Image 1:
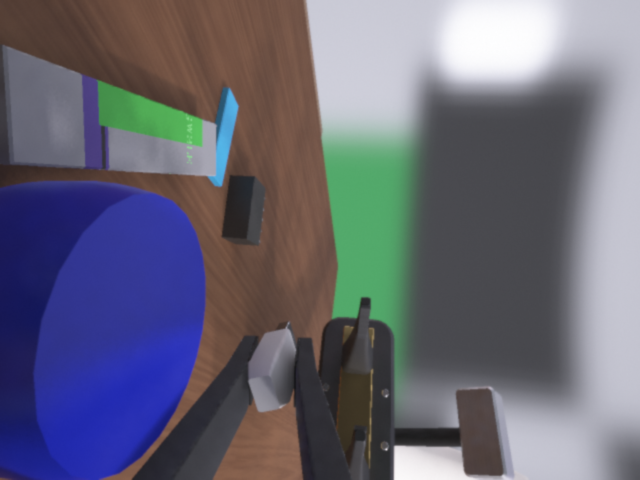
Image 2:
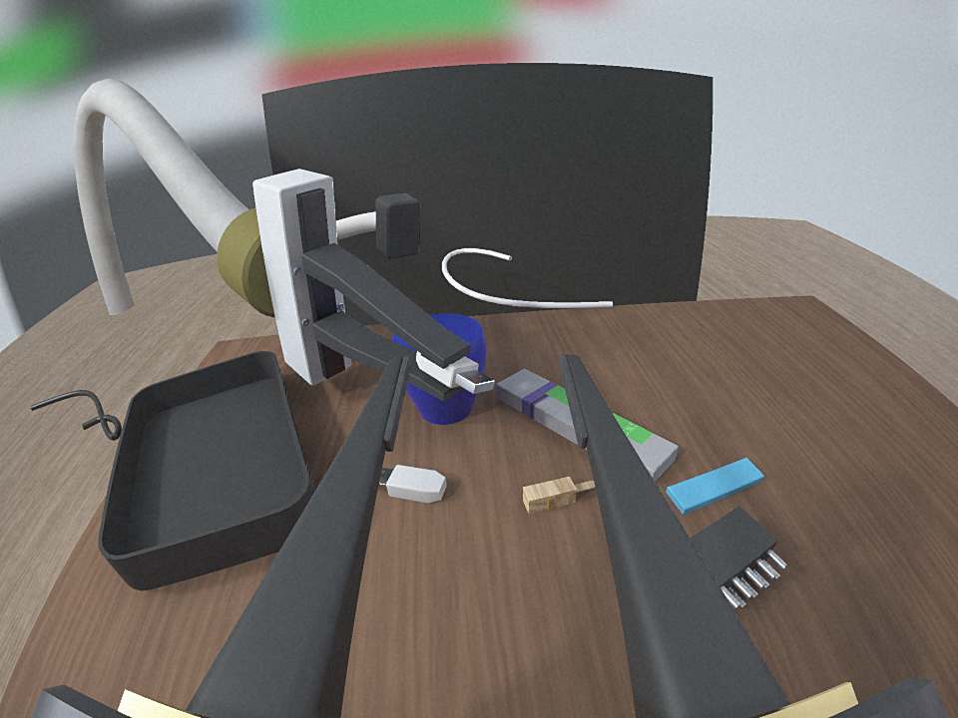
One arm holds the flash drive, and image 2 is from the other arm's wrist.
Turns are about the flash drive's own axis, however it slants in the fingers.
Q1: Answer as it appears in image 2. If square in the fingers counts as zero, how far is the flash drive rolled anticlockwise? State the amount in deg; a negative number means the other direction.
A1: -17

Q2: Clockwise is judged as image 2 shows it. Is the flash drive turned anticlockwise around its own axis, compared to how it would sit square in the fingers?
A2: no
